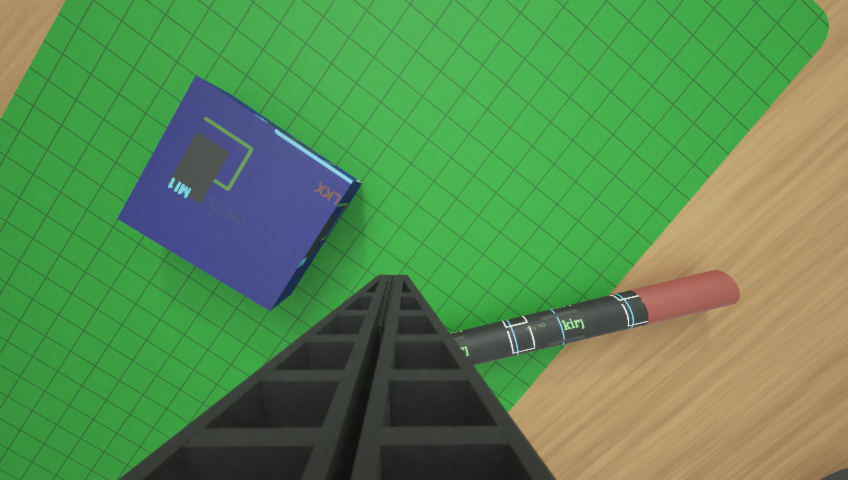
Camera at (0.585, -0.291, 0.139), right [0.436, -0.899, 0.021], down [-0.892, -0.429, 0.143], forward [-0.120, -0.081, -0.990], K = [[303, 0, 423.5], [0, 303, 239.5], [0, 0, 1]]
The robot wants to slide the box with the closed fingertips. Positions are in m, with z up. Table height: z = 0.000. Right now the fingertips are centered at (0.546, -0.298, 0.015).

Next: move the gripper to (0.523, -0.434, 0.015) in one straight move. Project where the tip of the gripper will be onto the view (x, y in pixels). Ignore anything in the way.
(636, 451)

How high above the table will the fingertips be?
0.015 m

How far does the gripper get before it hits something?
About 0.034 m

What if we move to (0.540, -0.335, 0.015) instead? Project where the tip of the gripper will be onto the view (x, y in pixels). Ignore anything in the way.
(463, 335)
